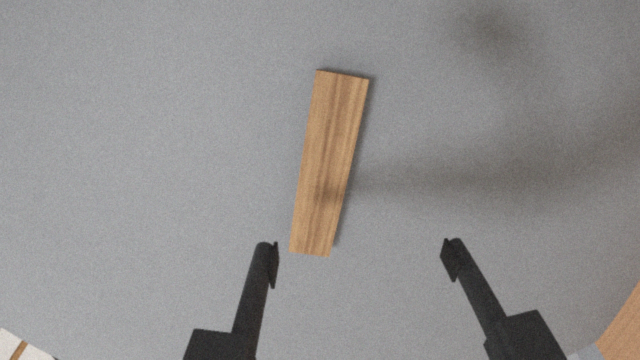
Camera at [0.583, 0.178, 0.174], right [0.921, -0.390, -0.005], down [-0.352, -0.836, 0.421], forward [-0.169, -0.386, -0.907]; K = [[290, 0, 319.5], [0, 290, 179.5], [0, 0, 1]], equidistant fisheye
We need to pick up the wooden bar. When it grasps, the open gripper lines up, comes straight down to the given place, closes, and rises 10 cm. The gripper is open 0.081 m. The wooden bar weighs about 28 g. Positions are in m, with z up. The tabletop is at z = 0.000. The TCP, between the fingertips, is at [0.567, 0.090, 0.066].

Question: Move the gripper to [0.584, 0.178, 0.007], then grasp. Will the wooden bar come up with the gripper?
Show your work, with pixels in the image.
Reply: Open fingertips: [252, 56] and [394, 55]
Their height above the table: 0.007 m
Way in: clear.
Between the pads: nothing. They close 0.003 m to the side of it.
Answer: No.
